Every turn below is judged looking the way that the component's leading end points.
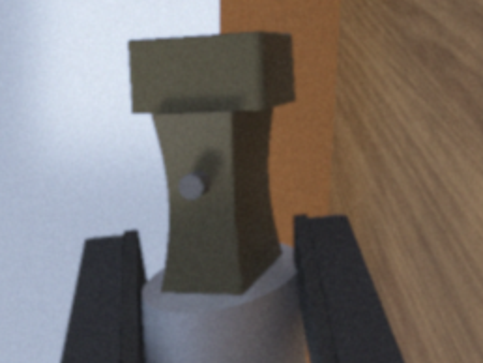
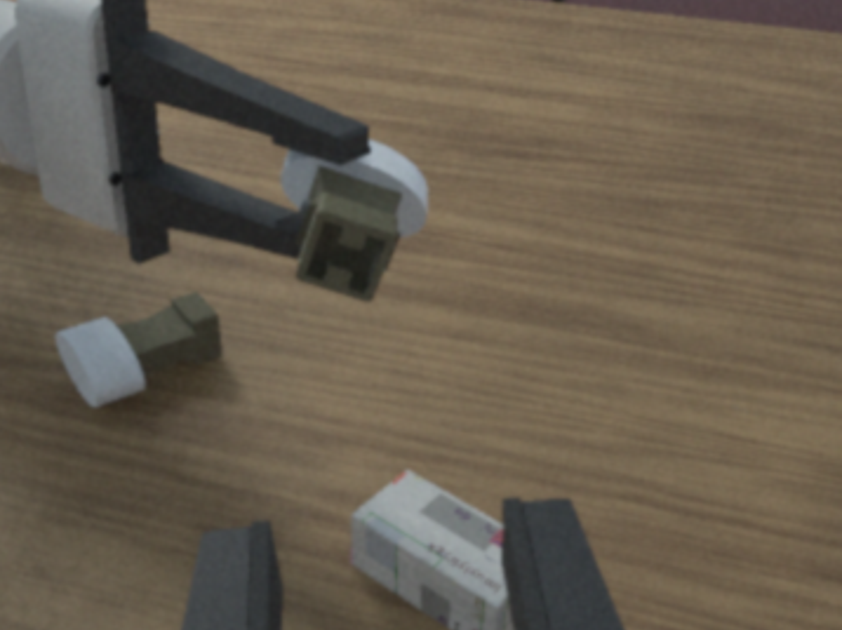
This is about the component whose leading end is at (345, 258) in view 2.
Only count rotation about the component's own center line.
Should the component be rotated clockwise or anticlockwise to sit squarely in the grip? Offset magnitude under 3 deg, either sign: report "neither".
Clockwise
